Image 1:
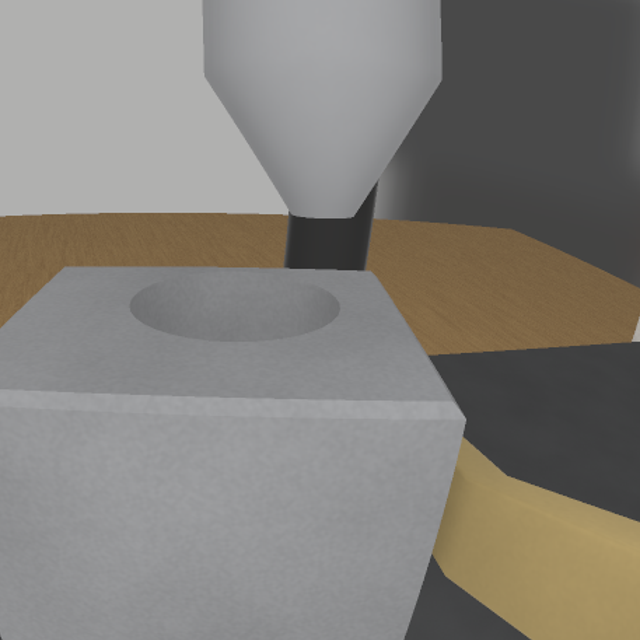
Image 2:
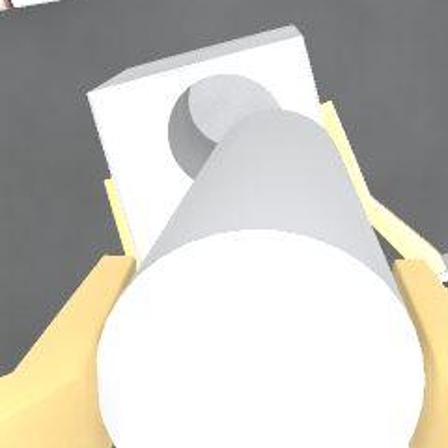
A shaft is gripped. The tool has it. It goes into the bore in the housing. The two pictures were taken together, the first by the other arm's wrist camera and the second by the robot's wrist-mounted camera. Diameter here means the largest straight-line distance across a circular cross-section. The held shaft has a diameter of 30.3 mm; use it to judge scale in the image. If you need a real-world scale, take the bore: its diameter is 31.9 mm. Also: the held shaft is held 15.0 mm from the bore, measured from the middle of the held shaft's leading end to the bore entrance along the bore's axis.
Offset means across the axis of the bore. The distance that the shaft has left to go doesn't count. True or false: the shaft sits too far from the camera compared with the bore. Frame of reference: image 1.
False
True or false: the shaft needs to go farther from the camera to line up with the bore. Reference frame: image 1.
True
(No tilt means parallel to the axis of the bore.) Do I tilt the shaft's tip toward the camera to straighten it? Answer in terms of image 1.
No.
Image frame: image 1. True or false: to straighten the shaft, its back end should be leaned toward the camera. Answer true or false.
true
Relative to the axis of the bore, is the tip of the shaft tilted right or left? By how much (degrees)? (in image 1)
1° right
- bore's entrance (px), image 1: (234, 300)
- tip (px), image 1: (322, 214)
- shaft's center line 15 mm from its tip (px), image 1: (323, 100)
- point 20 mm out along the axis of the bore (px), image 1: (235, 168)
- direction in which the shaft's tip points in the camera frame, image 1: [0.02, 0.94, 0.35]
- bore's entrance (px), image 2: (226, 132)
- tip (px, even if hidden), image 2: (277, 162)
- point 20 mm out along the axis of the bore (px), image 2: (223, 147)
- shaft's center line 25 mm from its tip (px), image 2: (276, 181)
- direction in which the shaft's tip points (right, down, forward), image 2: [0.06, -0.20, 0.98]
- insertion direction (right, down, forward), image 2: [0.03, -0.25, 0.97]
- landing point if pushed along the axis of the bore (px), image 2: (276, 150)
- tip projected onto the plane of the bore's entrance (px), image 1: (316, 321)
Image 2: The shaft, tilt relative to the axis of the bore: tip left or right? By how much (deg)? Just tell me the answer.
2° right
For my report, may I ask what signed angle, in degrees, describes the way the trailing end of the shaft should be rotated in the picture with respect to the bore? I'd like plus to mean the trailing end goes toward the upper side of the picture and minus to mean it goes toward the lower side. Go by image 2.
-3°
